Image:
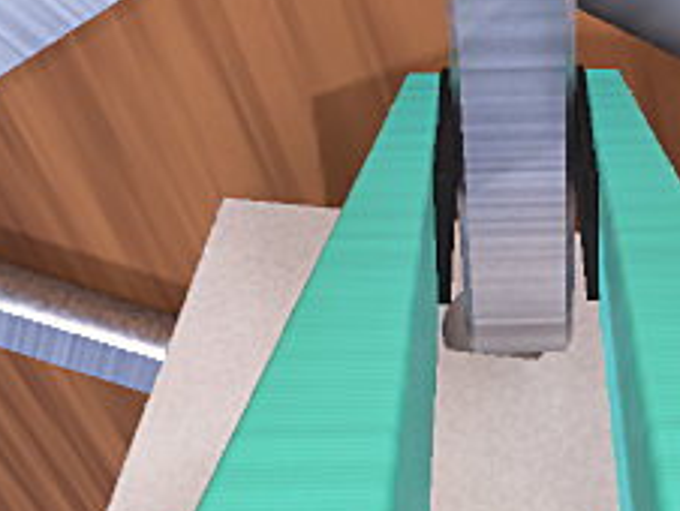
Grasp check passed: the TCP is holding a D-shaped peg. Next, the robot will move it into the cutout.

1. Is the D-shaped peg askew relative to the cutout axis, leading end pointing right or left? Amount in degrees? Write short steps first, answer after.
Leading end at [519, 326]
30 mm back along its center line: [514, 128]
If it were straight, that would be at [514, 128]
The difference has a component of 0.0 px left
At about 10.86 px/mm, that's 0.0 / 10.86 = 0.0 mm
Its back end leans asin(0.0 / 30) = 0° that way
Answer: 0°
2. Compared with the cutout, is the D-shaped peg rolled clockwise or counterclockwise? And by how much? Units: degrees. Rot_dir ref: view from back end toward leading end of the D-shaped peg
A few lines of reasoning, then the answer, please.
Across its leading end, its midline runs from [465, 328] to [573, 325]
Matched to the cutout, that would run from [466, 321] to [573, 332]
So it's rolled about 9° counterclockwise
Answer: 9° counterclockwise
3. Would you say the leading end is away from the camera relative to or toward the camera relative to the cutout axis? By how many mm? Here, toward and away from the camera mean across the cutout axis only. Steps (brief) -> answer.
Leading end at [519, 326], cutout at [496, 324]
Gap along the axis ≈ 2.7 mm
Pushed straight in, it lands at [520, 342]
Its miss has a component of 18.6 px toward the camera
Scale that way ≈ 8.3 px/mm
Offset = 18.6 / 8.3 = 2.2 mm
Answer: 2.2 mm toward
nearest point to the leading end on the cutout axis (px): [495, 309]
